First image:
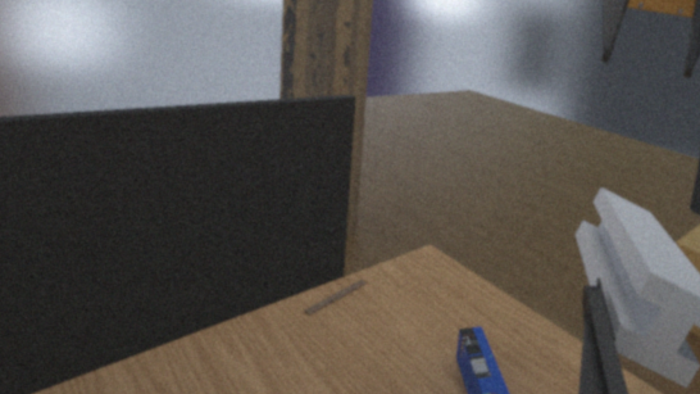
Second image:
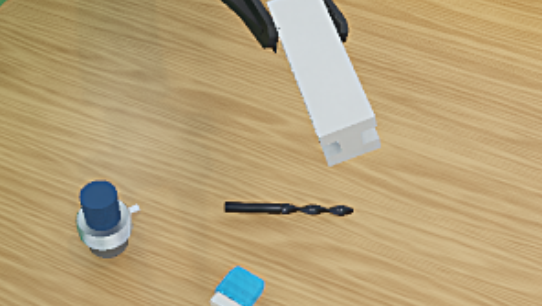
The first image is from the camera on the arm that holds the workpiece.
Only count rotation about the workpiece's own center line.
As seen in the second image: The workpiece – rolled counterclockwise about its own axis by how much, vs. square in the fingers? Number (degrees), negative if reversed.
26
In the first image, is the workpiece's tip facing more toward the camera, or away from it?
away
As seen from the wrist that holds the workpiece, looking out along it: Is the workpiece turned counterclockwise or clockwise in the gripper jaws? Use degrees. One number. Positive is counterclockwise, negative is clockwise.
-26
